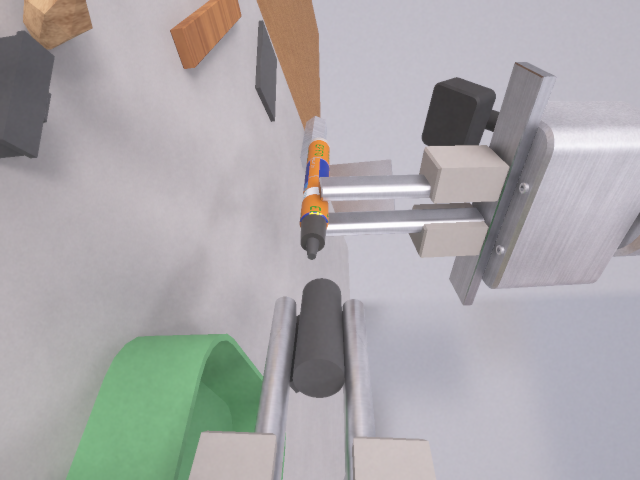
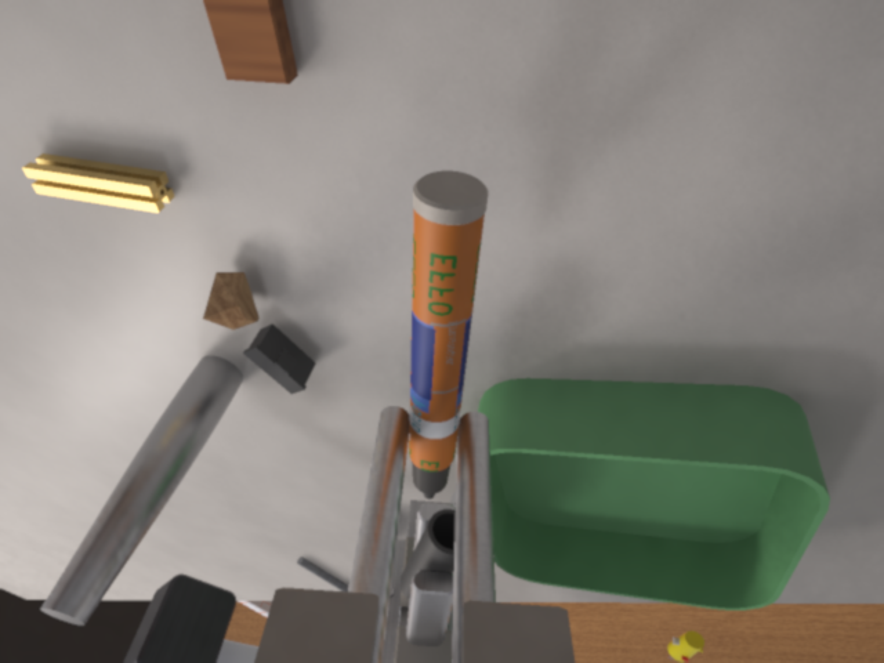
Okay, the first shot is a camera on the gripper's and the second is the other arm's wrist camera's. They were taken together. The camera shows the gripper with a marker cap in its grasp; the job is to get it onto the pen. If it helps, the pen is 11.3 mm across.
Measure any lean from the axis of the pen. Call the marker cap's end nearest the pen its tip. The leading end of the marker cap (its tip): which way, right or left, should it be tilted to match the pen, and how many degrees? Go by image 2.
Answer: Left, 12°

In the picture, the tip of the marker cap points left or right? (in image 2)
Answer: right

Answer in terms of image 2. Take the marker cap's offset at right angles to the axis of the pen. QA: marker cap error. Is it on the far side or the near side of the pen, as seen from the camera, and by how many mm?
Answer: Near side, 4.2 mm

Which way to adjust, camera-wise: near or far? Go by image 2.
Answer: Far.

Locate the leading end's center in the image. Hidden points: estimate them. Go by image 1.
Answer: (321, 294)

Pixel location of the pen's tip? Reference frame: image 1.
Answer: (311, 256)

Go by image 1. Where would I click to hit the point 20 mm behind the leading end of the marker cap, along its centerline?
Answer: (320, 327)

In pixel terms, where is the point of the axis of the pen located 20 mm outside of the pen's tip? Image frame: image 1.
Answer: (309, 292)

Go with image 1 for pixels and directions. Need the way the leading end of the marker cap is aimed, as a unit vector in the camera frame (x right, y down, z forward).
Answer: [0.02, -0.44, 0.90]

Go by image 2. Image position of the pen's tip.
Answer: (429, 494)

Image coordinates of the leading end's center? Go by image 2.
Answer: (450, 530)

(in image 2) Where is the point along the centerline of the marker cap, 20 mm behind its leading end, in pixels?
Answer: (435, 557)

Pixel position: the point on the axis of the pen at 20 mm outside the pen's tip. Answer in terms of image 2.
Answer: (426, 526)

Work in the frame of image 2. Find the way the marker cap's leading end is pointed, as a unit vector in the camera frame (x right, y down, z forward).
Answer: [0.25, -0.69, -0.68]

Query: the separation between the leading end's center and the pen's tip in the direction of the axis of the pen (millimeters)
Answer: 13.1

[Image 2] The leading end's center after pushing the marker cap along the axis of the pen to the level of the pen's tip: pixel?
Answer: (453, 509)

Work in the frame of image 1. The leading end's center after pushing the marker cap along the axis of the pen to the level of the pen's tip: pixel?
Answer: (322, 271)

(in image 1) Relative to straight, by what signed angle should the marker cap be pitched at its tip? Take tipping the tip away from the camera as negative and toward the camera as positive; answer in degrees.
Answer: +12°

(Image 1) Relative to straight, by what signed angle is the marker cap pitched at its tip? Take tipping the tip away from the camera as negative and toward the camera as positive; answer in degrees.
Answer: -12°
